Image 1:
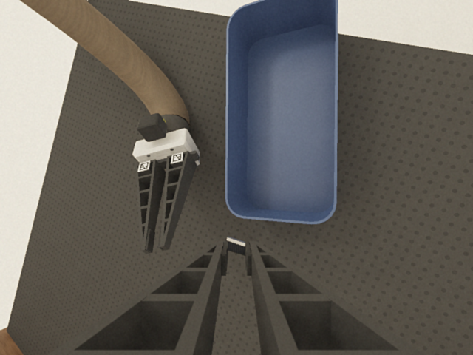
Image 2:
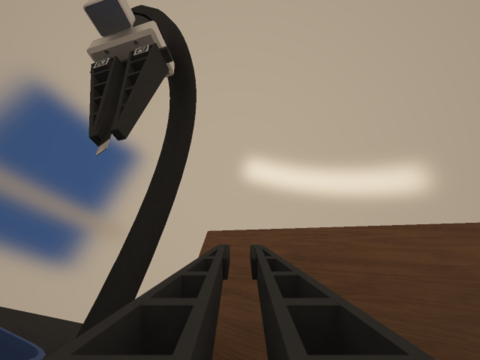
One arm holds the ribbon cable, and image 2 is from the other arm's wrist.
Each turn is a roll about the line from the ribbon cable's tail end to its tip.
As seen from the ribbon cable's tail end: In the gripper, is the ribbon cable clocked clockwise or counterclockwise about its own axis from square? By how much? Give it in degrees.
Clockwise, 18°
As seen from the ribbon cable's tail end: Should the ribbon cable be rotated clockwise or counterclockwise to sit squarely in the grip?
Counterclockwise
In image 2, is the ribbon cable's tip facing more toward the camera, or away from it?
Toward
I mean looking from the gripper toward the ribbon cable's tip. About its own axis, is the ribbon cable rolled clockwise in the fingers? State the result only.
Yes
